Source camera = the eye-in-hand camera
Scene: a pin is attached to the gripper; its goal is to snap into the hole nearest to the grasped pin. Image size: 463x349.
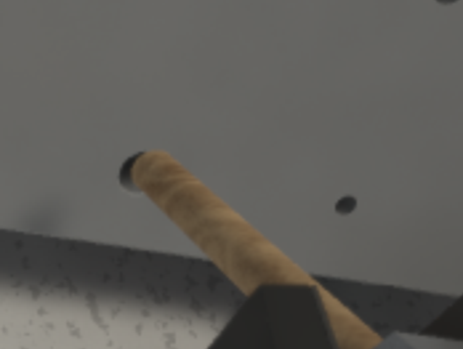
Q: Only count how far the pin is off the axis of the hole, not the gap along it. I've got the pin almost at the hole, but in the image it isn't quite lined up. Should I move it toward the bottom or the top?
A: bottom
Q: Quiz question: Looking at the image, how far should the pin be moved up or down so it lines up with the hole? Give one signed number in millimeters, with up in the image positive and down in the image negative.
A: -5.5 mm
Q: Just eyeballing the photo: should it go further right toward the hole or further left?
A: It should go further right.
